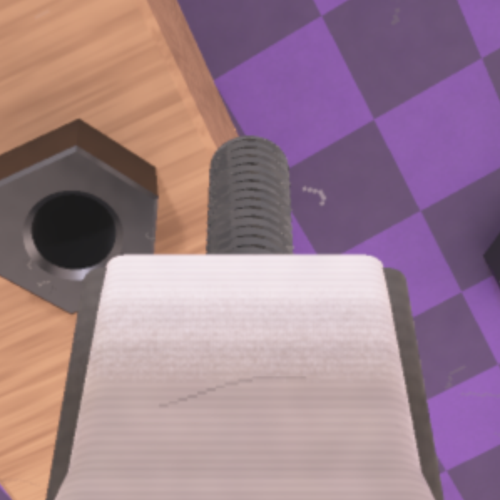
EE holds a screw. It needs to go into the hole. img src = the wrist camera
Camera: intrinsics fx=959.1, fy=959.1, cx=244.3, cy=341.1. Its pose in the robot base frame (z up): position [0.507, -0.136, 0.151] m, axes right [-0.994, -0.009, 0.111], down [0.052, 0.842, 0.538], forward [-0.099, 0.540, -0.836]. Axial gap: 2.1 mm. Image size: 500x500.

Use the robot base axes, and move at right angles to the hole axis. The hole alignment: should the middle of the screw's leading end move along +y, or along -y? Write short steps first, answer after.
Move right ≈ -18.0 mm, along [-1.00, -0.04, 0.00]
Move to the far side ≈ 6.9 mm, along [-0.04, 1.00, 0.00]
y: -18.0 × -0.04 + 6.9 × 1.0 = 7.6 mm
=> +y

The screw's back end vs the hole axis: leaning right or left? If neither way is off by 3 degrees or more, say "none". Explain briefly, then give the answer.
Tip at (249, 167)
10 mm back along its center line: (249, 233)
If it were straight, that would be at (262, 210)
The difference has a component of 12.8 px left
At about 11.07 px/mm, that's 12.8 / 11.07 = 1.2 mm
Its back end leans asin(1.2 / 10) = 7° that way, so its tip points right
=> left

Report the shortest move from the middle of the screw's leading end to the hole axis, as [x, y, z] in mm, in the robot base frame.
[17.7, 7.7, 0.0]

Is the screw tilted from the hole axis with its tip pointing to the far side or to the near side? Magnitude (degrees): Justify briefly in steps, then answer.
Tip at (249, 167)
10 mm back along its center line: (249, 233)
If it were straight, that would be at (262, 210)
The difference has a component of 23.1 px to the far side
At about 10.08 px/mm, that's 23.1 / 10.08 = 2.3 mm
Its back end leans asin(2.3 / 10) = 13° that way, so its tip points to the near side
=> near side, 13 degrees

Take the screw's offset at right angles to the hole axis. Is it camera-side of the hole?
Yes.

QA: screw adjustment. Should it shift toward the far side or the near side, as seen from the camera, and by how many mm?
Far side, 6.9 mm

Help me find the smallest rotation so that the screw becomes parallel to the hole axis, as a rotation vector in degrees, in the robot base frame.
[14, -6, 0]
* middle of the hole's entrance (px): (73, 236)
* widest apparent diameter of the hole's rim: 86 px
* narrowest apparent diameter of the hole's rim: 75 px
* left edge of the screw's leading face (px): (210, 167)
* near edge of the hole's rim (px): (68, 197)
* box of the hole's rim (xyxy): [30, 197, 116, 273]
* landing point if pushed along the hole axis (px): (246, 159)
